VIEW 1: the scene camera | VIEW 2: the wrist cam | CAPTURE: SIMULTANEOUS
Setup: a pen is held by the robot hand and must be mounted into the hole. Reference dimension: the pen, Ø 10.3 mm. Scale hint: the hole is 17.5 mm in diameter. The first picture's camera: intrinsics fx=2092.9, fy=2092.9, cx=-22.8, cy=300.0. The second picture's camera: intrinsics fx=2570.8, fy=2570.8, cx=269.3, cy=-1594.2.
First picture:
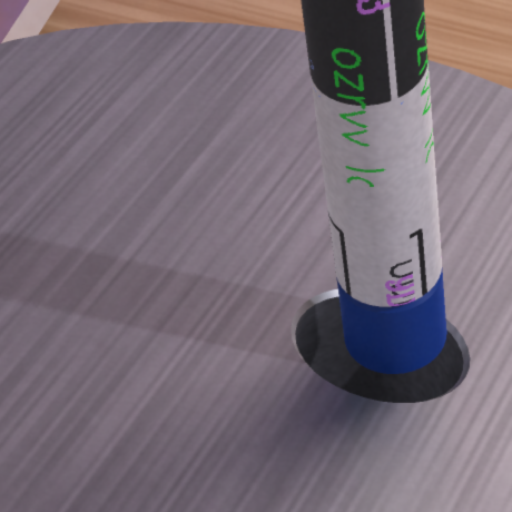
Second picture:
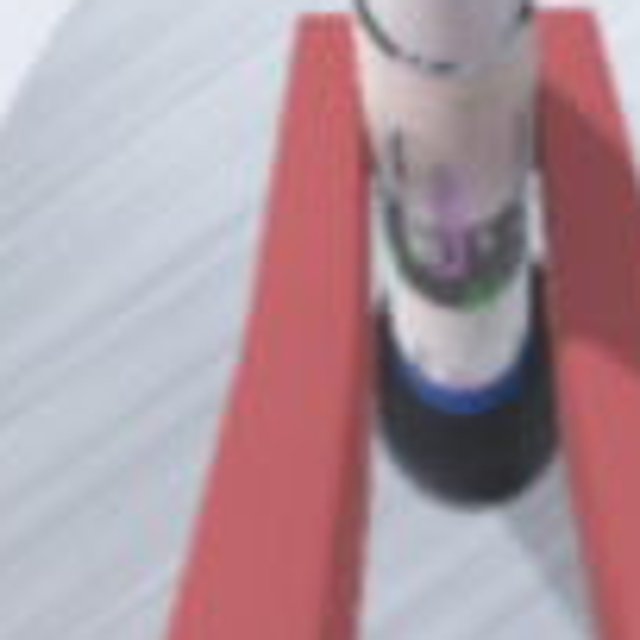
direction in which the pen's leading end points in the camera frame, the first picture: [0.21, 0.63, 0.75]
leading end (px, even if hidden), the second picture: (461, 335)
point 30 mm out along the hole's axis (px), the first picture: (448, 99)
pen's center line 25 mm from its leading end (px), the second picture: (458, 266)
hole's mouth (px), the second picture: (471, 365)
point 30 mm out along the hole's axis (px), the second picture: (320, 280)
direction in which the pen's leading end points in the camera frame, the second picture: [0.06, 0.72, 0.69]
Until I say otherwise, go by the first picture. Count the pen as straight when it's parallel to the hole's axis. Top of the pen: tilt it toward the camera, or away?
Away
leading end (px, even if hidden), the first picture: (395, 339)
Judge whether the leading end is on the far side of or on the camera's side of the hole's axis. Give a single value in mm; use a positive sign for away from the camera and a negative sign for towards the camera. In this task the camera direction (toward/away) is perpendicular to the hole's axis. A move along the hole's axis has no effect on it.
-0.9
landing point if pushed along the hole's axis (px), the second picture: (468, 340)
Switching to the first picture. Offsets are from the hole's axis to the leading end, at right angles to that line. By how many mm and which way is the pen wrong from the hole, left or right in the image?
1.4 mm right
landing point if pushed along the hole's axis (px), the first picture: (392, 352)
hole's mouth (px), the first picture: (380, 343)
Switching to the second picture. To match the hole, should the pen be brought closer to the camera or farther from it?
Closer
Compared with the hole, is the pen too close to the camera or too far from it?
Too far
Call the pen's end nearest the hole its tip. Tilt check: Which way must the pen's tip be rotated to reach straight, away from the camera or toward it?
The tip must be rotated 19° toward the camera.
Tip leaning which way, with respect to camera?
Away from the camera.
